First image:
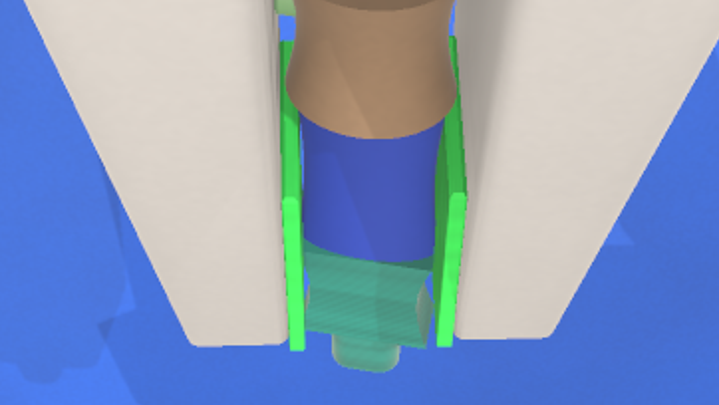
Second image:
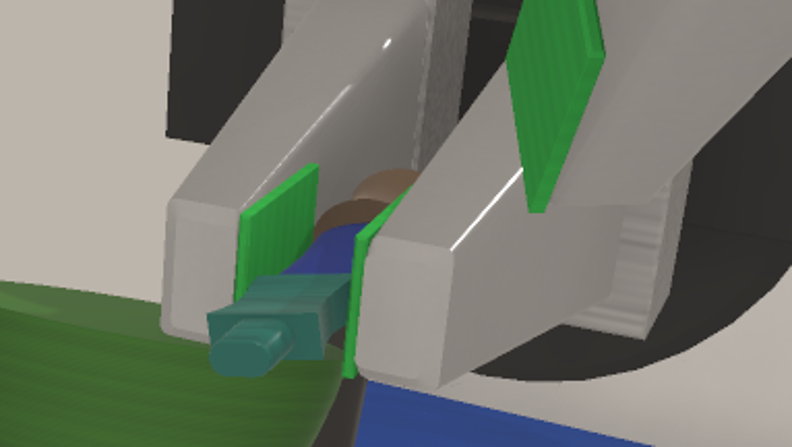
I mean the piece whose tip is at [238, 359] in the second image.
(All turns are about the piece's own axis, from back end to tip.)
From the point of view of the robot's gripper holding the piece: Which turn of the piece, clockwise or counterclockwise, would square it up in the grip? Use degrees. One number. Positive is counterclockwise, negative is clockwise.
12
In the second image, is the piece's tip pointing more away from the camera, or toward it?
toward
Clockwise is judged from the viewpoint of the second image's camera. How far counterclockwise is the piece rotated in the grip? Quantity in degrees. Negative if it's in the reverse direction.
12
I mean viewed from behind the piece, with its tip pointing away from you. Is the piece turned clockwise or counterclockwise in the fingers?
clockwise
